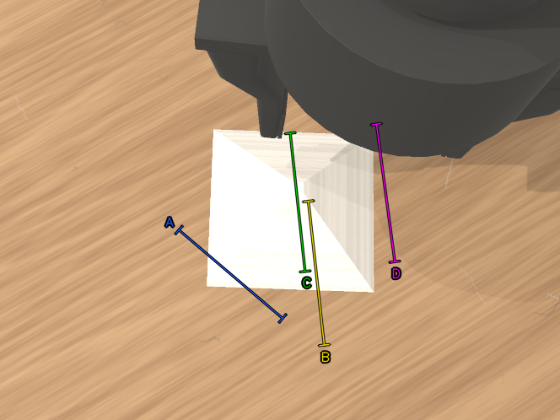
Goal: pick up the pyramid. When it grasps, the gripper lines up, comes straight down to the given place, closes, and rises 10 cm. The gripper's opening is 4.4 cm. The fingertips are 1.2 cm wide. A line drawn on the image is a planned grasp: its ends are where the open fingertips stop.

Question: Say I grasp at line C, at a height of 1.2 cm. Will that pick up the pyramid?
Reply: No
